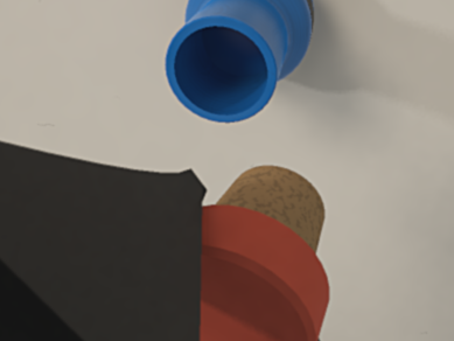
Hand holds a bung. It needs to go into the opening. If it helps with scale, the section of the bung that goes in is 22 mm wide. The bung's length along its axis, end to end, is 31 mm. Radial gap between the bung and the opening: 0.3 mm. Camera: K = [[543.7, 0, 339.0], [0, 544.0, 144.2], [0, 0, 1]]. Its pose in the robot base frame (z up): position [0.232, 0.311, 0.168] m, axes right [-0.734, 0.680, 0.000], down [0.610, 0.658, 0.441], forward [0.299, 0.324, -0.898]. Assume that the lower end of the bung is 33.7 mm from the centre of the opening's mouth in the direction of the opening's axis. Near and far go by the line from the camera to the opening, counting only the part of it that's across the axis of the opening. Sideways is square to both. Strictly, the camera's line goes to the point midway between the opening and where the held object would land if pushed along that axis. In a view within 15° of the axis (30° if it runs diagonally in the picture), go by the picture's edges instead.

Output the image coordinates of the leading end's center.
[277, 207]

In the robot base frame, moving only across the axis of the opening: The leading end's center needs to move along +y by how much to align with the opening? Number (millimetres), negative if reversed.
-23

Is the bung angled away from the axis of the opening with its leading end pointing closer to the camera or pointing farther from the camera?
Closer

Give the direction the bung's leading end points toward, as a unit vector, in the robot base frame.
[-0.20, 0.08, -0.98]

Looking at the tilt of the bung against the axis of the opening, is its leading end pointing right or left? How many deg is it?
9° right

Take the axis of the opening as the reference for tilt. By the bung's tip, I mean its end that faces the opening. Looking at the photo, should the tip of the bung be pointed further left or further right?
It should be pointed further left.

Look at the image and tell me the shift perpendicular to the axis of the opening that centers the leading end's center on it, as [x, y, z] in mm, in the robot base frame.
[0.4, -23.4, 0.0]

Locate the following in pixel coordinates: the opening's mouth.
[221, 72]

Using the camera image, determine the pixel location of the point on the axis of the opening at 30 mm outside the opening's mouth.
[190, 122]

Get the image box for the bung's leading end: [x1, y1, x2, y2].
[230, 165, 324, 245]

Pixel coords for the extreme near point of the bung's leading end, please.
[292, 170]

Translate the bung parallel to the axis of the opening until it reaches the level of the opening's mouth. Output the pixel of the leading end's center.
[290, 135]

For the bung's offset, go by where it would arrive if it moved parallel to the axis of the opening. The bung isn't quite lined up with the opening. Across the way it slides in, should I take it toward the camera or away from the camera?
toward

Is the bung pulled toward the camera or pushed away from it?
pushed

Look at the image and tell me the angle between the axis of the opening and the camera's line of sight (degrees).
22

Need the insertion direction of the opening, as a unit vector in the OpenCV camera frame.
[0.00, -0.44, 0.90]

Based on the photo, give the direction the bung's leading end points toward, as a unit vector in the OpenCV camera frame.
[0.20, -0.50, 0.84]
